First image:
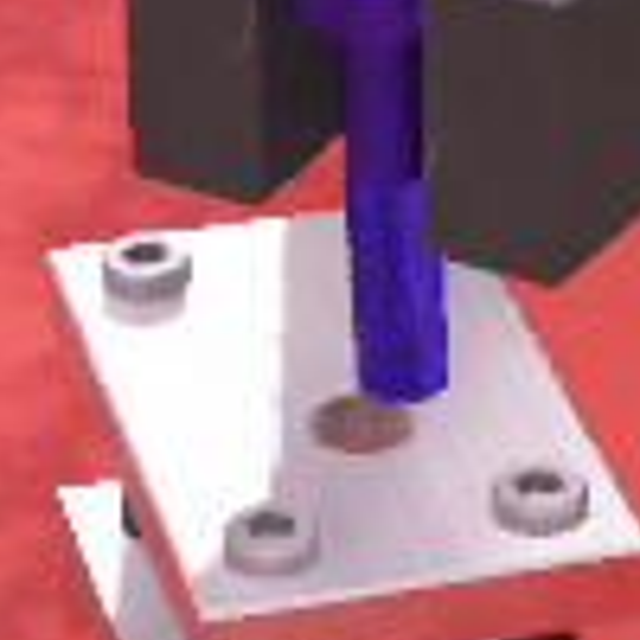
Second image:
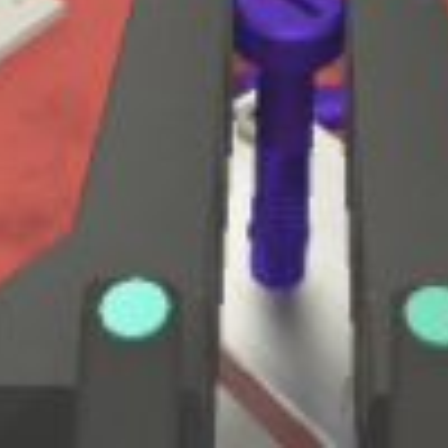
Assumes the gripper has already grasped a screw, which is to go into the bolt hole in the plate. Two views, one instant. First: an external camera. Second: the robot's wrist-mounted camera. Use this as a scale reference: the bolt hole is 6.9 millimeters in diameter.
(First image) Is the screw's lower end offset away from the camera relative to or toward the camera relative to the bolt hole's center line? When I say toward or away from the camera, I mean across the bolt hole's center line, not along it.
Away

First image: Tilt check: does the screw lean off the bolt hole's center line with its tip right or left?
Right

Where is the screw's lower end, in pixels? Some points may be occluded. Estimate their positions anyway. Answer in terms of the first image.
[403, 381]

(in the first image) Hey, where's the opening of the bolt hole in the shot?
[361, 423]

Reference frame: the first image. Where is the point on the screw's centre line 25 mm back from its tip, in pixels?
[383, 21]

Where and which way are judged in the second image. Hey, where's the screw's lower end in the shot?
[277, 269]

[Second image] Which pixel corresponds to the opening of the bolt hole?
[278, 231]

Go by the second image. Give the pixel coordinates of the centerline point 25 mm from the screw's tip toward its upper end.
[287, 50]

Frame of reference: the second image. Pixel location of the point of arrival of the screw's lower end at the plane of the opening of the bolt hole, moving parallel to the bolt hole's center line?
[277, 271]

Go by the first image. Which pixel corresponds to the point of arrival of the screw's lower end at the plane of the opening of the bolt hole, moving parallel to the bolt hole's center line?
[403, 384]
